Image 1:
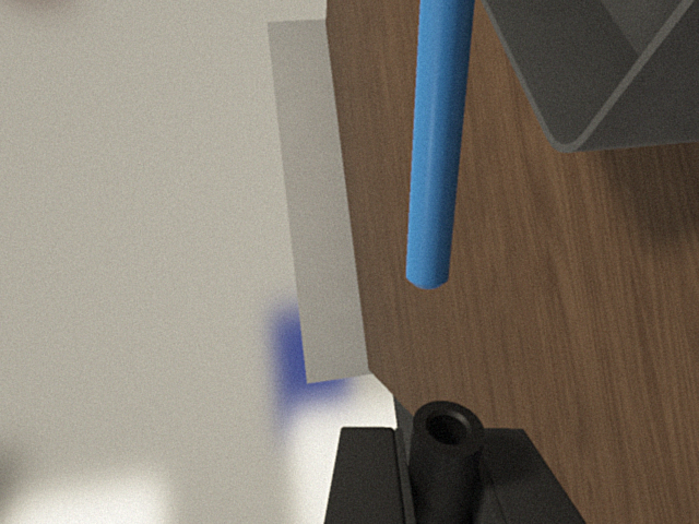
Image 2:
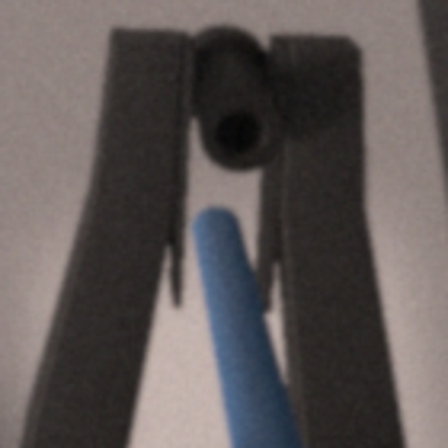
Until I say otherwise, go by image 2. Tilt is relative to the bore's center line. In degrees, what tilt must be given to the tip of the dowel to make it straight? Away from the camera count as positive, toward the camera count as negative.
-4.3°
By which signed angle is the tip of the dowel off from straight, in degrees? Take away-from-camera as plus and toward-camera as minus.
+4.3°
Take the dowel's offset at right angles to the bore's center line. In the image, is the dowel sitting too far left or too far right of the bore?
Left
